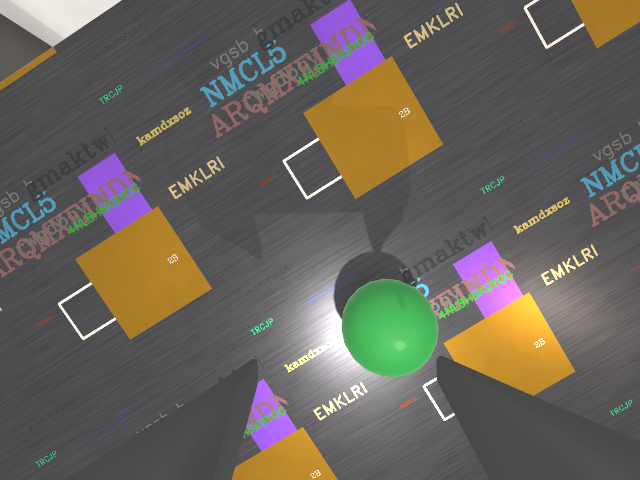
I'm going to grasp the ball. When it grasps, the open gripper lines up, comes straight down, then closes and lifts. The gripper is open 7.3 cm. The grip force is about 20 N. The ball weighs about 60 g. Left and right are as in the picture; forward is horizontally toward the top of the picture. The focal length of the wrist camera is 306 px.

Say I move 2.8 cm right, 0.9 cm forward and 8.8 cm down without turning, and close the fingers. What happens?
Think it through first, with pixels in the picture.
Open fingertips: (324, 295) and (429, 293)
Their height above the table: 0.4 cm
Way in: clear.
The fingers overlap it by 5.2 cm from their tips.
Width at the pads: 5.6 cm
Once gripped, the pads press on it about 10° from head-on.
Weight: about 60 g
Center of mass: (388, 326), 1.4 cm horizontally from the middle of where it's gripped
The pads can hold that.
Answer: It's held firmly, and lifts cleanly.

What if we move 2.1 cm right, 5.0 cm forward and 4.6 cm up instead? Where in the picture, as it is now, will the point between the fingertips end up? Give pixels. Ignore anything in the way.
(450, 264)

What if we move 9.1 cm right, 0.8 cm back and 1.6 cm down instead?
(539, 368)

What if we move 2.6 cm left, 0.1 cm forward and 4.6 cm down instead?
(293, 327)

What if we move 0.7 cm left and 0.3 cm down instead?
(329, 366)
